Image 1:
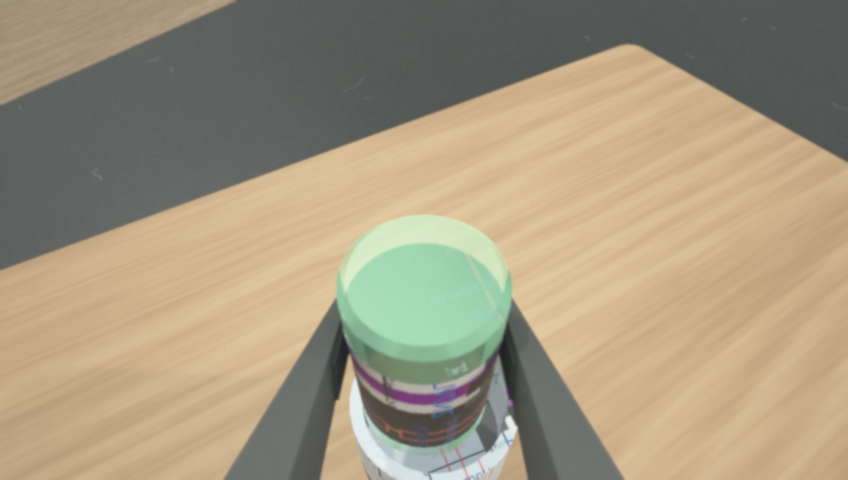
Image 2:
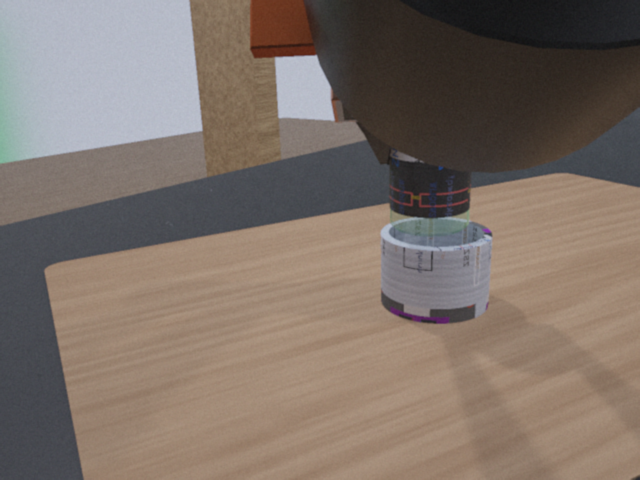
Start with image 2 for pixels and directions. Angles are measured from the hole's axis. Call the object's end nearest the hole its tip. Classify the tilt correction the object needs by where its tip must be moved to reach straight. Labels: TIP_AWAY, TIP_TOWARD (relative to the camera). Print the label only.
TIP_TOWARD

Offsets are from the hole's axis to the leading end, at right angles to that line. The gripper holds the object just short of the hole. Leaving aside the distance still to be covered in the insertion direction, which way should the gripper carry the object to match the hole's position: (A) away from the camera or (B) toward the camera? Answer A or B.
A

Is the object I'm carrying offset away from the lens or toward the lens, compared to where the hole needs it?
It's offset toward the lens.

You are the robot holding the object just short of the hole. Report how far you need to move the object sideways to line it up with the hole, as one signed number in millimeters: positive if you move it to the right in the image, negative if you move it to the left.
+3.0 mm
